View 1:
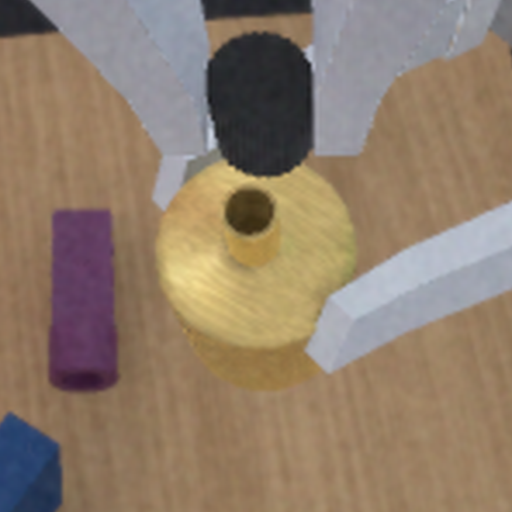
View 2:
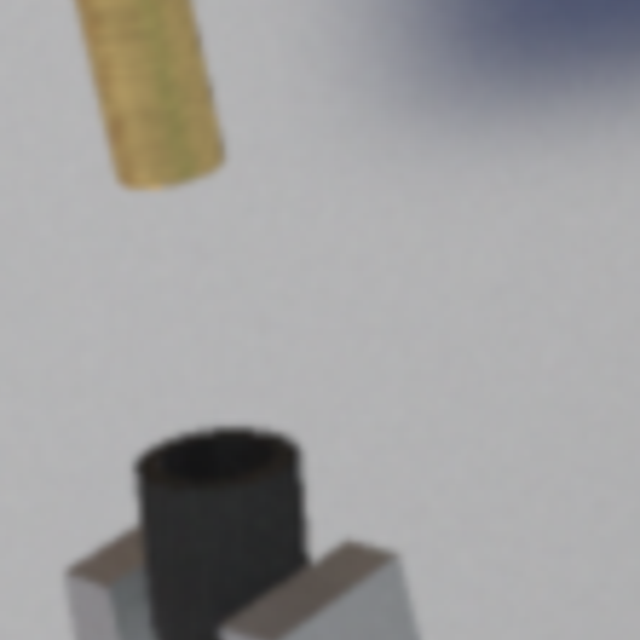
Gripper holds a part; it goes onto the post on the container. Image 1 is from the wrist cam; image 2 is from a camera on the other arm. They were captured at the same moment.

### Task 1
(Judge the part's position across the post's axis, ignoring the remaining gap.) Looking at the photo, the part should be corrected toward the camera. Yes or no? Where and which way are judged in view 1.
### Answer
Yes

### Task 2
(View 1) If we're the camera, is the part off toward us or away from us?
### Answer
away from us

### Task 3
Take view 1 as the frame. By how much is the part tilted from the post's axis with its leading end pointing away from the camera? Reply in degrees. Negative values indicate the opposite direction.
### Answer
-7

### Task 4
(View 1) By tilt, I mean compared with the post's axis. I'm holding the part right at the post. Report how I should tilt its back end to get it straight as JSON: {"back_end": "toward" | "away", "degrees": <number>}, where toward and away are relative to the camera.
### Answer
{"back_end": "toward", "degrees": 7}

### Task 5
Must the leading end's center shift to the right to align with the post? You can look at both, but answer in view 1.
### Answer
No

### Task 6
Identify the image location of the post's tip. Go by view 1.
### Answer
(249, 211)

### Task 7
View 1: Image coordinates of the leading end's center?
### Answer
(265, 132)

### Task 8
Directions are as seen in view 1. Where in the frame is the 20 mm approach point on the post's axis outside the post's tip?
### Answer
(243, 176)

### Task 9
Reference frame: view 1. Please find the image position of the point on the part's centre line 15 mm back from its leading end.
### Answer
(259, 86)

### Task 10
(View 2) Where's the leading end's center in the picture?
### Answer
(217, 457)

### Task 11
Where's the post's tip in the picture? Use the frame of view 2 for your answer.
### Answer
(171, 170)

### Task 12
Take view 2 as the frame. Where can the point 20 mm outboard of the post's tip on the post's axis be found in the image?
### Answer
(214, 368)

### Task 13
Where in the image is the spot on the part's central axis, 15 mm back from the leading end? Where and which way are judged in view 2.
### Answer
(231, 603)

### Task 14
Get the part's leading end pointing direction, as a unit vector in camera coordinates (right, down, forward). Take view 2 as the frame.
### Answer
[-0.13, -0.97, -0.22]

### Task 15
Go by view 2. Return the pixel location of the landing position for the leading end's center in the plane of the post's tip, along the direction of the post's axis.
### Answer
(159, 194)

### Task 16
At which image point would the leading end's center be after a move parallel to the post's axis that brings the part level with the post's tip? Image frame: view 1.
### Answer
(270, 182)
